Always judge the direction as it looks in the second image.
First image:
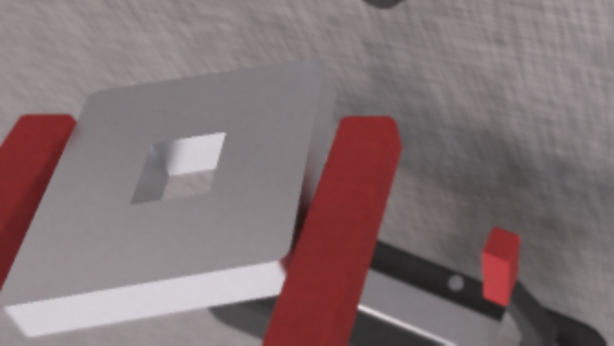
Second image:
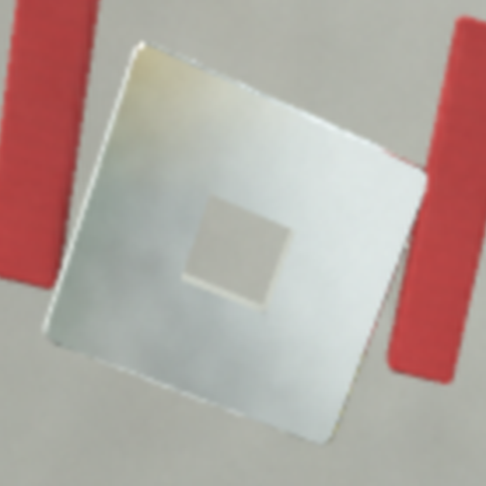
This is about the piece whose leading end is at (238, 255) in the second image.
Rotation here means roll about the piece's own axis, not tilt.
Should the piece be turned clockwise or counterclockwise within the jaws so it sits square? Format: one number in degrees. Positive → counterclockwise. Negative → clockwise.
9.3
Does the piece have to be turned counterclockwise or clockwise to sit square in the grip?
Counterclockwise
